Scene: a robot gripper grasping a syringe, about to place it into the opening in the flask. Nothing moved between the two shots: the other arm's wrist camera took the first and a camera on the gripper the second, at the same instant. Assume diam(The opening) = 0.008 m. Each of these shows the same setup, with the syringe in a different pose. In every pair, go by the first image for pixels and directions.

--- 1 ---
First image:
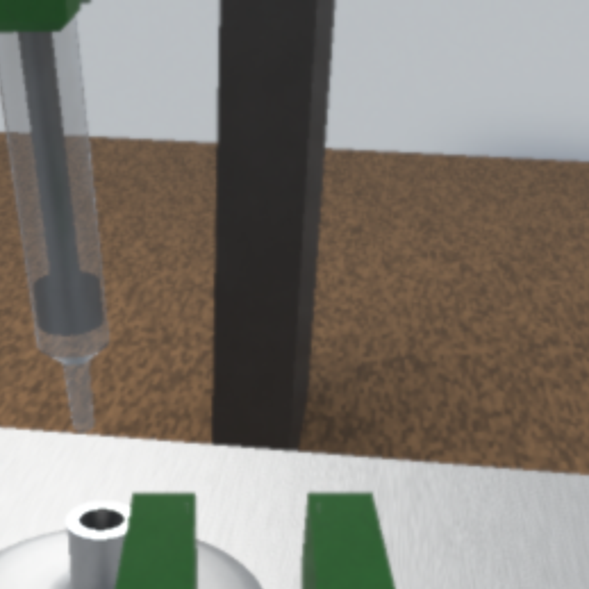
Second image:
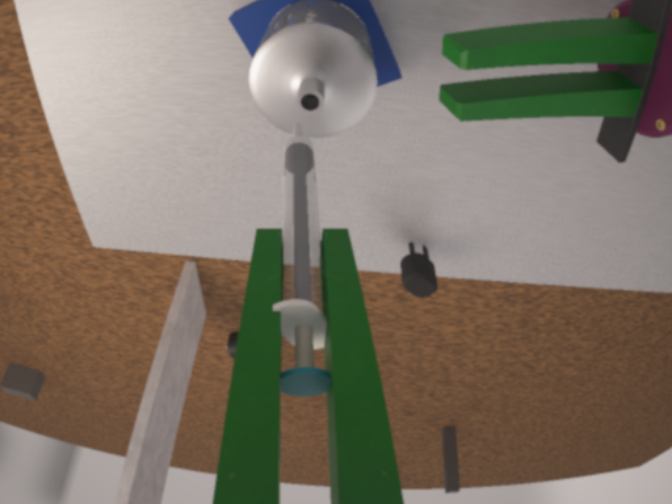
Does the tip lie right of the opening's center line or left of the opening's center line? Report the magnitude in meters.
Left, 0.0022 m
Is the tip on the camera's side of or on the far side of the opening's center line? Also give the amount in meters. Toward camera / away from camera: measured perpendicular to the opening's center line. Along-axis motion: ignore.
Far side, 0.0043 m
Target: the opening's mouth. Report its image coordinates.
(101, 519)

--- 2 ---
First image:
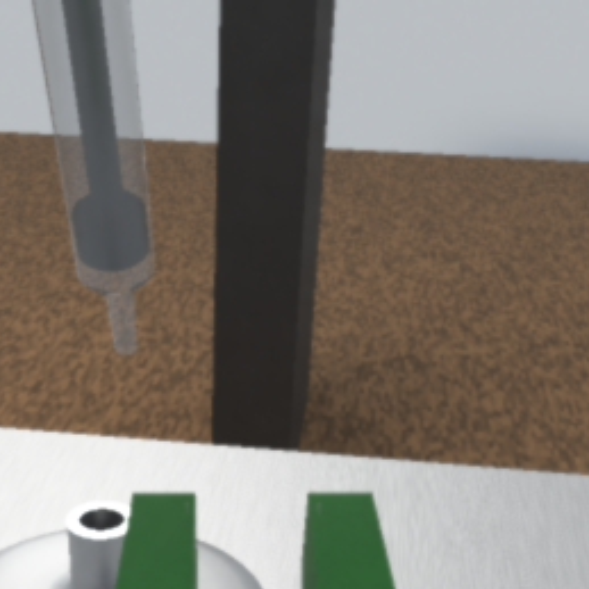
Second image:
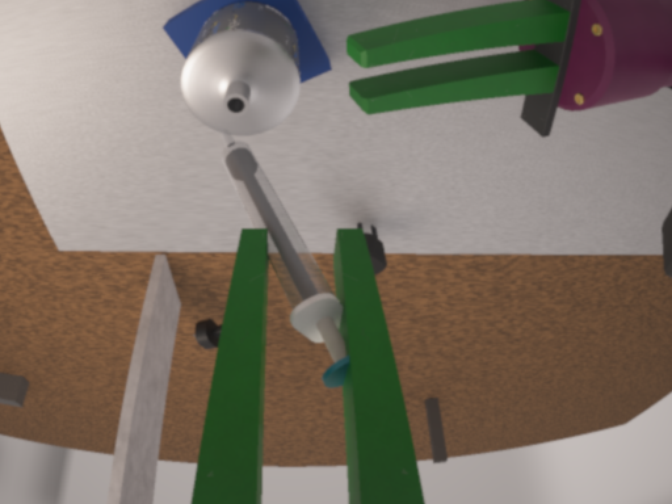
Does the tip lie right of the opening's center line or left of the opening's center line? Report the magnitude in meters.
Right, 0.0048 m
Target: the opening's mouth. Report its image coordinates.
(101, 519)

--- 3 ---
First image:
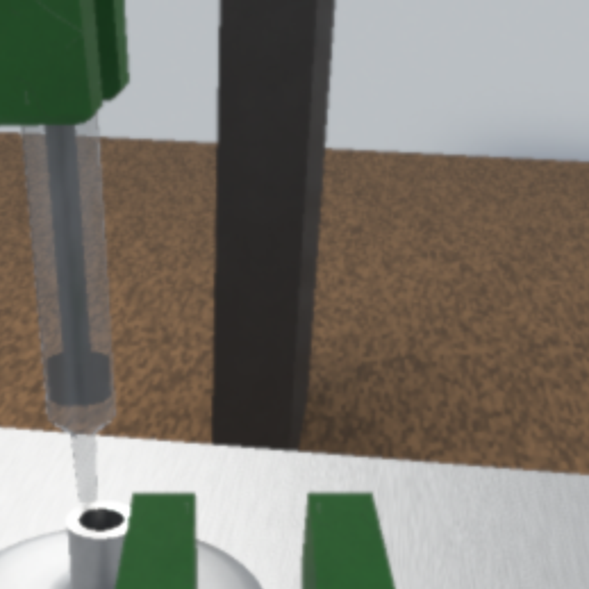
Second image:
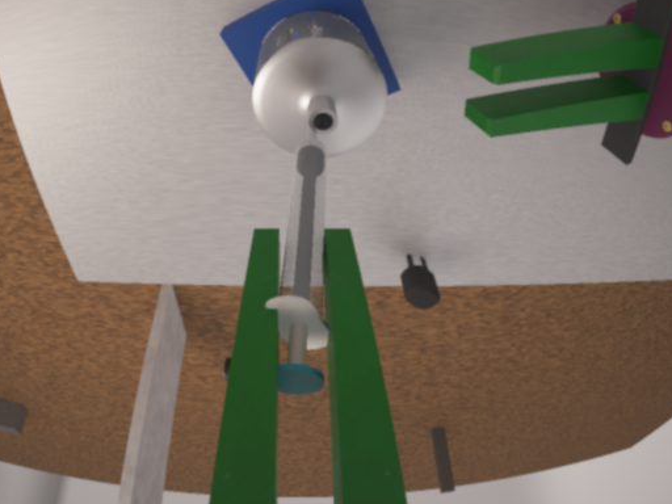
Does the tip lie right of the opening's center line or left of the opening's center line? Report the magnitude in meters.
Left, 0.0021 m
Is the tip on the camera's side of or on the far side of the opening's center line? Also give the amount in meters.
Far side, 0.0047 m
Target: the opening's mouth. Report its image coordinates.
(101, 519)
